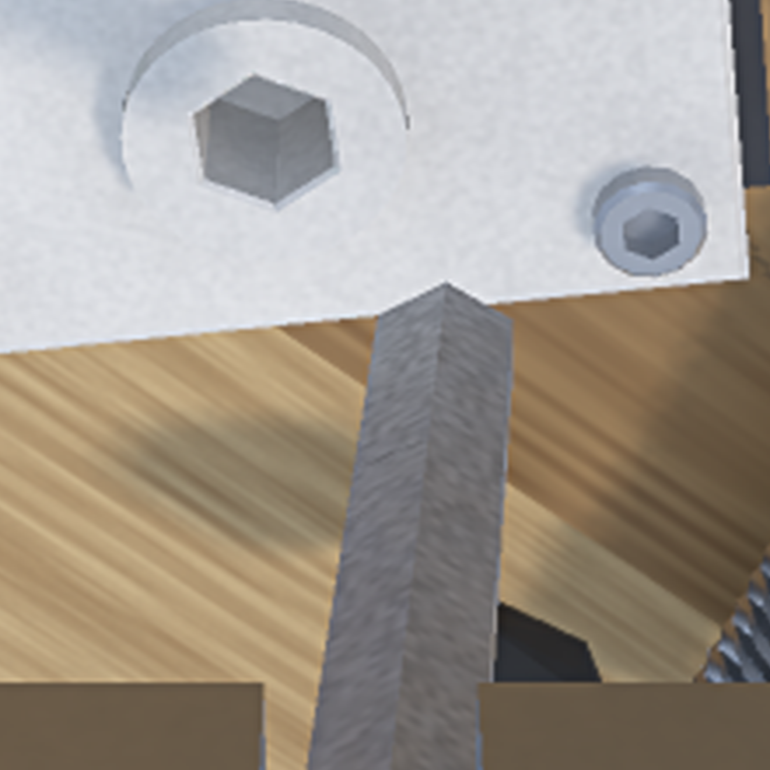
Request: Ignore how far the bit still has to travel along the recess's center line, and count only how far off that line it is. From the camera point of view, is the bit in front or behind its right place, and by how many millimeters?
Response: In front, 1 mm

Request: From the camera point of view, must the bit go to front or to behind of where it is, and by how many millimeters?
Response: To behind, 1 mm

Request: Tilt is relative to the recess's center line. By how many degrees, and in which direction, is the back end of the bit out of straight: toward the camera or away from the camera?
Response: 9.7°, toward the camera

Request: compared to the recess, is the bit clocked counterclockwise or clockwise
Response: clockwise

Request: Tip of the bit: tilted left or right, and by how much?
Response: Right by 4.1°

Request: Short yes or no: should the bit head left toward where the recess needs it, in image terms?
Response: Yes

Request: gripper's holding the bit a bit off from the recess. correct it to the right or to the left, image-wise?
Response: to the left
